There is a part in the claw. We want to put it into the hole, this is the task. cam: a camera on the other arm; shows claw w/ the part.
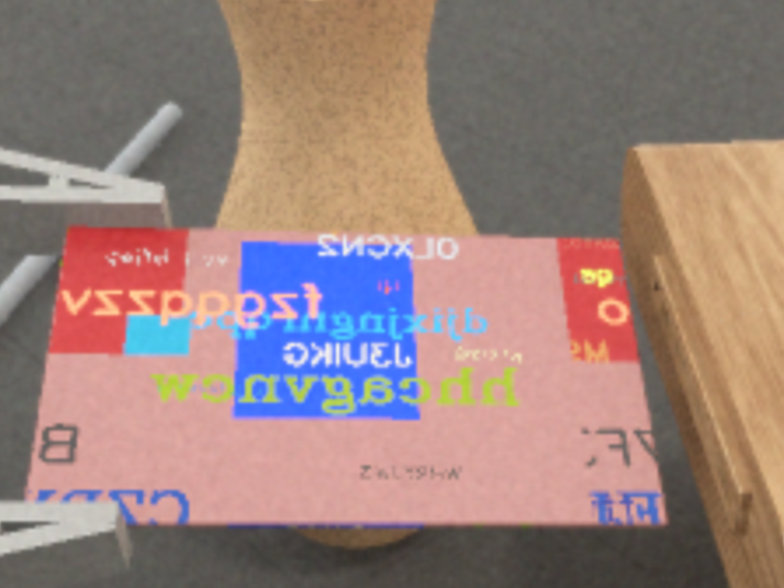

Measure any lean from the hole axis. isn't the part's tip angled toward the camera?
no
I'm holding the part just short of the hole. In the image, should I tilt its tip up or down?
Up
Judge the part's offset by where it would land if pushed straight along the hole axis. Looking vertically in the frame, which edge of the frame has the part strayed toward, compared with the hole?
The top edge
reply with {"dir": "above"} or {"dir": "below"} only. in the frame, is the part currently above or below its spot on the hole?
{"dir": "above"}
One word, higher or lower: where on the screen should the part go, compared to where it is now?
lower
